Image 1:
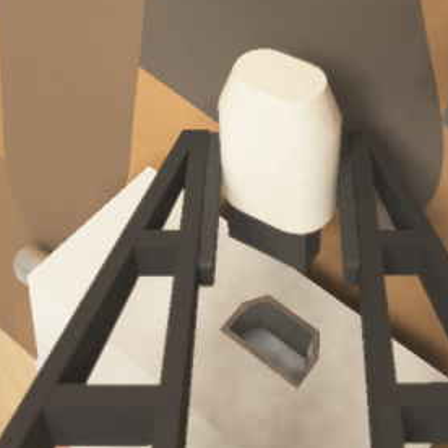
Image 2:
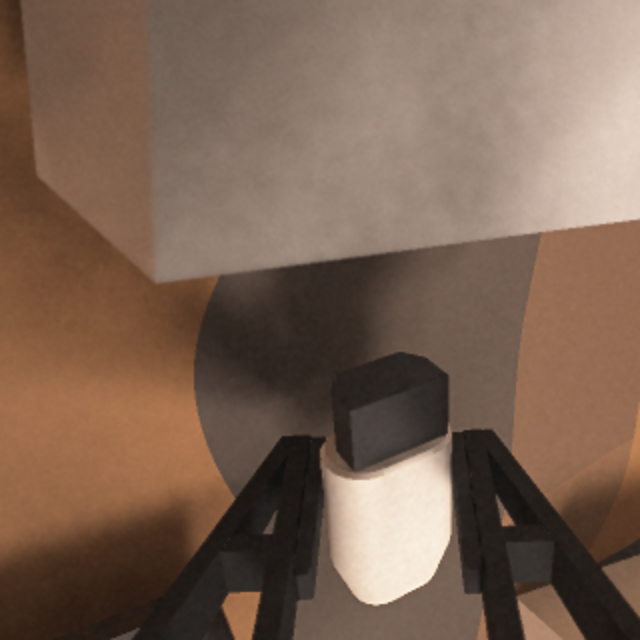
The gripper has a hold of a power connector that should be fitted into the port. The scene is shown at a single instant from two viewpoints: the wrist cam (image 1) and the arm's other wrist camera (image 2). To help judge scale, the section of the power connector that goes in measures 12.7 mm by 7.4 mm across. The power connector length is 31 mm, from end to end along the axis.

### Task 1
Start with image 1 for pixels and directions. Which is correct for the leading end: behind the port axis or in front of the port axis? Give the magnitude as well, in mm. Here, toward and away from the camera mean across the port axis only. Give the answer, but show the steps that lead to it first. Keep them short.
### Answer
Image 1: leading end at [279, 237], port at [276, 335]
Image 2: leading end at [383, 375], port at [379, 187]
Let g be the gap along the axis, d the offset away from image 1's camera, and s the offset to the right in image 1
s ≈ -3.1 mm
In image 1 it looks 12.9 mm out along the axis: 0.46 g + 0.89 d + 0.02 s = 12.9
In image 2 it looks 20.8 mm out along the axis: 0.98 g - 0.21 d + 0.05 s = 20.8
Solving: g = 22.1 mm, d = 3.2 mm
Answer: 3.2 mm behind
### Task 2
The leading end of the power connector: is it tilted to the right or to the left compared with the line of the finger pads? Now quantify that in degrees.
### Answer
0°
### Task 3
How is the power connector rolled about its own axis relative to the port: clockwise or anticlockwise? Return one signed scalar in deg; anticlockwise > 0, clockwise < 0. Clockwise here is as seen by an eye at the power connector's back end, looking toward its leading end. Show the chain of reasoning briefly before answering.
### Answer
Across its leading end, its midline runs from [242, 219] to [317, 255]
Matched to the port, that would run from [244, 217] to [315, 258]
So it's rolled about 5° anticlockwise
Answer: 5
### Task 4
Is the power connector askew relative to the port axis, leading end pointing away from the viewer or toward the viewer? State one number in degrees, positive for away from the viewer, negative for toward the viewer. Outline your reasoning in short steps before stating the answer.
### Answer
If it were straight, the power connector would be seen about 33° from end-on
It's seen about 38° from end-on
Its back end leans 38 - 33 = 5° away from the viewer, so its leading end points toward the viewer
Answer: -5
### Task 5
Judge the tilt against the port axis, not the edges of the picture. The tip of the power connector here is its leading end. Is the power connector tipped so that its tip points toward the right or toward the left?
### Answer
Its tip points toward the right.
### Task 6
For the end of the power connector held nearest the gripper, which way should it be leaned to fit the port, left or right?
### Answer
right
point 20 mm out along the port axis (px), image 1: [293, 269]
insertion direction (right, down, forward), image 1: [-0.14, 0.73, 0.67]
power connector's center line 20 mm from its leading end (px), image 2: [389, 509]
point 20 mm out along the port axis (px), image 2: [363, 371]
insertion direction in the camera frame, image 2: [0.09, -0.92, -0.38]
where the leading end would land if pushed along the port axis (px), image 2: [402, 181]
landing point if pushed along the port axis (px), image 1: [261, 312]
